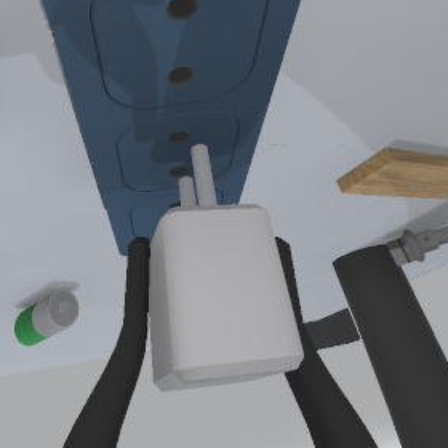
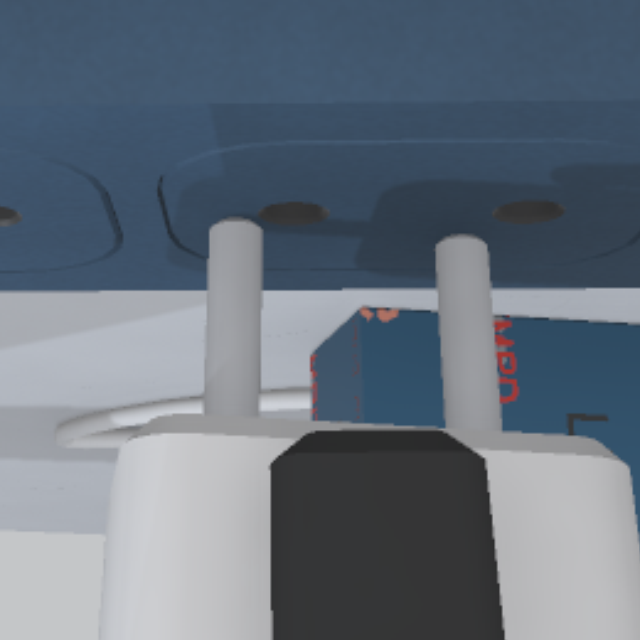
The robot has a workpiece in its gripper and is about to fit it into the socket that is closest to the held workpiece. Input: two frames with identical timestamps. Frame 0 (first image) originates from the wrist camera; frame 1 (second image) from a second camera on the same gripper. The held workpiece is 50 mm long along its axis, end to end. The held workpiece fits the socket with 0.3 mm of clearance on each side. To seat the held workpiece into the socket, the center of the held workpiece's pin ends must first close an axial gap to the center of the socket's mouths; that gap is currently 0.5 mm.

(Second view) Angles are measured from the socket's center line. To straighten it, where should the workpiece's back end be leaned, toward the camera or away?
It should be leaned away from the camera.
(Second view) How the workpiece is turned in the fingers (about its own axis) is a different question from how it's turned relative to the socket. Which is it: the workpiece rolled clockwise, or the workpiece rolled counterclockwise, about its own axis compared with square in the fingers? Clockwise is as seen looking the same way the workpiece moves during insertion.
clockwise
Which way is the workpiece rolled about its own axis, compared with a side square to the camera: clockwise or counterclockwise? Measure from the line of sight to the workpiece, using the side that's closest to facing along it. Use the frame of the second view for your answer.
clockwise
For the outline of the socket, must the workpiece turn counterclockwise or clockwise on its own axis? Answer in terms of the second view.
counterclockwise
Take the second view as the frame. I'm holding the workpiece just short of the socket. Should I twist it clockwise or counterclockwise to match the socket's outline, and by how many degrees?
Counterclockwise, 9 degrees.
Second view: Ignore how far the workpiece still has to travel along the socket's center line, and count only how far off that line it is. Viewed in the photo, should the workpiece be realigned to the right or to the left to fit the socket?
Right
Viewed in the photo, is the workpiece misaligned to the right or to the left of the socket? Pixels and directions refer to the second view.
Left
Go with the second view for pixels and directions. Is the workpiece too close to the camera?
No.
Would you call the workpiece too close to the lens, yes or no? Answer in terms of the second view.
No
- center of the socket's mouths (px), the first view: (178, 155)
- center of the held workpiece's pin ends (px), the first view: (191, 163)
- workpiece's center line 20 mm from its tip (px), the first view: (201, 235)
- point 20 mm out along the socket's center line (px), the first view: (195, 228)
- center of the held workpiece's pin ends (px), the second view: (349, 234)
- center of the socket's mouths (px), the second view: (410, 213)
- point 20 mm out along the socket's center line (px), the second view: (425, 473)
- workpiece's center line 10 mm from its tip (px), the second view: (352, 352)
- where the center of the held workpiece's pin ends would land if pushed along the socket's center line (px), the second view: (349, 227)
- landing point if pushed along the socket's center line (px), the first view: (191, 162)
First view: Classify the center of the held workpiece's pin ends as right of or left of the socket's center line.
right
